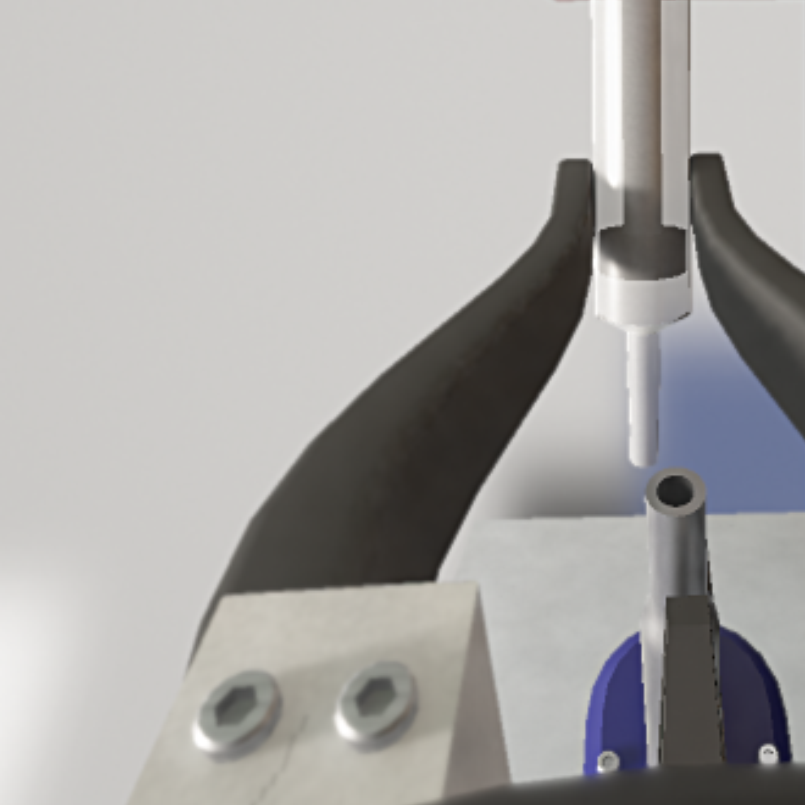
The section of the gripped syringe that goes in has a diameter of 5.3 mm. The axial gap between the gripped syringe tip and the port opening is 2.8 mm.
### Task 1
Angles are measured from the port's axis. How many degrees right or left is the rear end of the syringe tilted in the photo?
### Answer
2° right.
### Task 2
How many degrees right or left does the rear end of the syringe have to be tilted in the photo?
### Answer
2° left.
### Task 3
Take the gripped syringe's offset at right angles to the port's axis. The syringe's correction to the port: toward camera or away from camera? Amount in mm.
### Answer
Toward camera, 3.6 mm.
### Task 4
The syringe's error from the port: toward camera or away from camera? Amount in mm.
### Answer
Away from camera, 3.6 mm.
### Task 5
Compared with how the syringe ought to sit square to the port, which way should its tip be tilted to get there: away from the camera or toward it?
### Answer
Away from the camera
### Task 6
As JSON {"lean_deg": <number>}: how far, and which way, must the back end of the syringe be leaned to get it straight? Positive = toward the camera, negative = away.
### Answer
{"lean_deg": 21}
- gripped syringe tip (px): x=644, y=460
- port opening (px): x=675, y=490
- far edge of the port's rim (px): x=674, y=475
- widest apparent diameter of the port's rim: 39 px
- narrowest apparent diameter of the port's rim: 32 px
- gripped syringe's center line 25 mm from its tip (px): x=643, y=303
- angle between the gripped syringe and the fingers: 111°
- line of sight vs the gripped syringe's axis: 65°
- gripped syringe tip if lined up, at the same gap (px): x=675, y=477
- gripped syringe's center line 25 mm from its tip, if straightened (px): x=638, y=332
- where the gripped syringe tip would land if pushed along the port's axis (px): x=645, y=473
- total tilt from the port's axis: 21°
